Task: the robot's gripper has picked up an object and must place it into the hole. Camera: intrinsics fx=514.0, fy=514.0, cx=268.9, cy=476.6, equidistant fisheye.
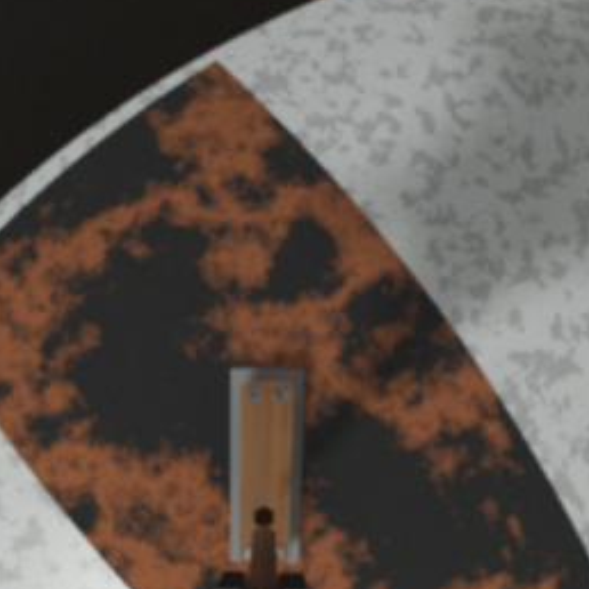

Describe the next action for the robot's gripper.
It's lined up and straight, so guide it straight in.
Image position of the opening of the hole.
(264,517)
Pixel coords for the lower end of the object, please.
(264,536)
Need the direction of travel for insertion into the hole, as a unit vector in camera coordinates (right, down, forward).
[-0.01, -0.18, 0.98]
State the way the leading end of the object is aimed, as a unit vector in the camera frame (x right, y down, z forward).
[0.00, -0.18, 0.98]
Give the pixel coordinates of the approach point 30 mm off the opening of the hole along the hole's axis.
(263,537)
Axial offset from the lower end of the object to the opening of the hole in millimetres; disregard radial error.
Unclear from nearly end-on: probably 10 to 34 mm. A side view would help.
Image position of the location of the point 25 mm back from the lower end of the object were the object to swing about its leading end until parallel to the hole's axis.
(263,558)
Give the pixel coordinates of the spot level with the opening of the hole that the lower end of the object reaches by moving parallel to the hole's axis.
(264,517)
